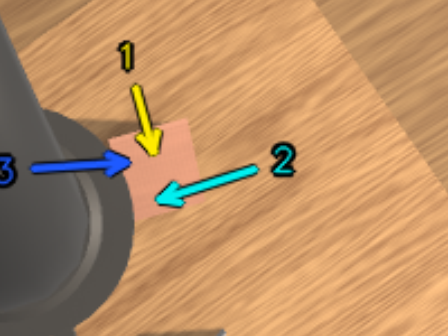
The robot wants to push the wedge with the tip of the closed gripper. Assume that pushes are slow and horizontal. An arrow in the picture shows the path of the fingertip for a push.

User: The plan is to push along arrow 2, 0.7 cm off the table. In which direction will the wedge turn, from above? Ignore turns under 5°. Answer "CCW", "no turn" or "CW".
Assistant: CW
